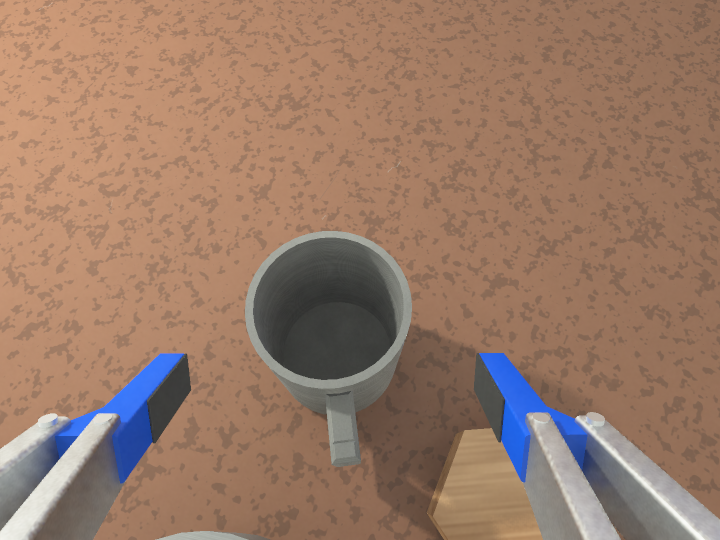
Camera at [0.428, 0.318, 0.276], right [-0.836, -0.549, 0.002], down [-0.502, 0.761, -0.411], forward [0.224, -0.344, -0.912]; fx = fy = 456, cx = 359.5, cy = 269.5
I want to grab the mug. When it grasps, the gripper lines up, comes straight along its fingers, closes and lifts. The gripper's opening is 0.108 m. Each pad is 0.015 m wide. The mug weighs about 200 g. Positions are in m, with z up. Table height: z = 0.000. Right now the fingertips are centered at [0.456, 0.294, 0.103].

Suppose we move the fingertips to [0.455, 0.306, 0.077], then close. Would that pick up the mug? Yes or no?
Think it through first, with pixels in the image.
Open fingertips: [193, 410] and [449, 409]
Their height above the table: 0.077 m
Way in: clear.
The fingers overlap it by 0.008 m from their tips.
Width at the pads: 0.011 m
Once gripped, the pads press on it head-on.
Weight: about 200 g
Center of mass: [335, 348]
The pads can hold that.
Answer: Yes

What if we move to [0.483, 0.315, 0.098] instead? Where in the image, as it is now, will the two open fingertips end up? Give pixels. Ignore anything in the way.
[103, 382] and [382, 381]

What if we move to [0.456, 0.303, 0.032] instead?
[224, 415] and [434, 414]

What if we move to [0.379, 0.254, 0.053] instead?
[404, 413] and [633, 412]

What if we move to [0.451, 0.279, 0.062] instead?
[248, 369] and [478, 369]

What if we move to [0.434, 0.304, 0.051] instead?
[247, 438] and [479, 438]

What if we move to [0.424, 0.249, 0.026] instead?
[335, 364] and [531, 363]
